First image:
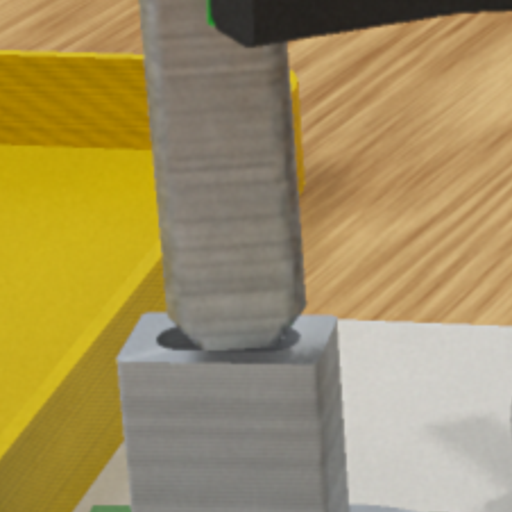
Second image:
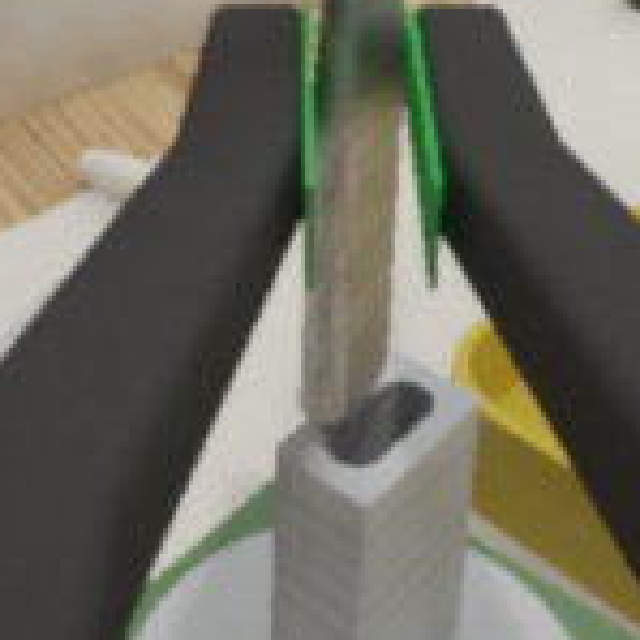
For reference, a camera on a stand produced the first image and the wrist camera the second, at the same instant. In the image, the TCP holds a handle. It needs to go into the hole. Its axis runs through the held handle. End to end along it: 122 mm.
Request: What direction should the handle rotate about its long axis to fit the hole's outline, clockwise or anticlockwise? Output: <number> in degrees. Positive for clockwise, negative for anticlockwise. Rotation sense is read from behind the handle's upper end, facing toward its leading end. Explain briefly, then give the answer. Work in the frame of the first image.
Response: Across its leading end, its midline runs from (198, 345) to (280, 339)
Matched to the hole, that would run from (199, 341) to (280, 342)
So it's rolled about 11° anticlockwise
=> 11
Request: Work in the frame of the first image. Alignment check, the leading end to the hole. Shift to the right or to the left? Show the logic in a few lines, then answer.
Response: Leading end at (239, 342), hole at (228, 338)
Gap along the axis ≈ 1.3 mm
Pushed straight in, it lands at (240, 352)
Its miss has a component of 11.0 px to the right
Scale that way ≈ 8.97 px/mm
Offset = 11.0 / 8.97 = 1.2 mm
=> left
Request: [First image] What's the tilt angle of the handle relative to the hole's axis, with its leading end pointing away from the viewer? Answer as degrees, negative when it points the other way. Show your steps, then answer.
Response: If it were straight, the handle would be seen about 66° from end-on
It's seen about 66° from end-on
Its upper end leans 66 - 66 = 0°
=> 0
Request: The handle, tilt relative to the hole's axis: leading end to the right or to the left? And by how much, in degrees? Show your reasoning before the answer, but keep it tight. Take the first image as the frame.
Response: Leading end at (239, 342)
30 mm back along its center line: (218, 87)
If it were straight, that would be at (219, 87)
The difference has a component of 1.1 px to the left
At about 9.33 px/mm, that's 1.1 / 9.33 = 0.1 mm
Its upper end leans asin(0.1 / 30) = 0° that way
=> 0°
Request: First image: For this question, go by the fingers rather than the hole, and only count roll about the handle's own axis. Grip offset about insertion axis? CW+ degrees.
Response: +29°
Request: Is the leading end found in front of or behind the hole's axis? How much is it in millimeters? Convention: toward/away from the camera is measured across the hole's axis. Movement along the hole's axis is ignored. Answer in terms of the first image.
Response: in front, 4.2 mm
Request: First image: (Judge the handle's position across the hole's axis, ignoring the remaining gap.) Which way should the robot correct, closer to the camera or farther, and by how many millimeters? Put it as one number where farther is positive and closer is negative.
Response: +4.2 mm
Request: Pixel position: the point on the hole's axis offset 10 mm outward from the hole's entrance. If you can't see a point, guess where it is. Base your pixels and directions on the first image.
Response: (221, 255)
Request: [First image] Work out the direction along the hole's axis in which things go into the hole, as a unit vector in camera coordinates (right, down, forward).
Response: [0.04, 0.94, 0.34]
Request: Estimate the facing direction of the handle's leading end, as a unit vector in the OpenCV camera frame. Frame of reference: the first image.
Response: [0.04, 0.94, 0.35]
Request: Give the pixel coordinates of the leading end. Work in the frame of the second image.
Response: (343, 408)
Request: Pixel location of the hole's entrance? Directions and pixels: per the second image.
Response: (380, 422)
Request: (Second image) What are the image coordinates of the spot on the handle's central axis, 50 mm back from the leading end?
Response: (362, 15)
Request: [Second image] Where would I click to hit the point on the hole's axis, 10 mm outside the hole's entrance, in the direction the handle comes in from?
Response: (385, 351)
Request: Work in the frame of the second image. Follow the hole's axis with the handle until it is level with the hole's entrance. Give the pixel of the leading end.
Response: (342, 416)
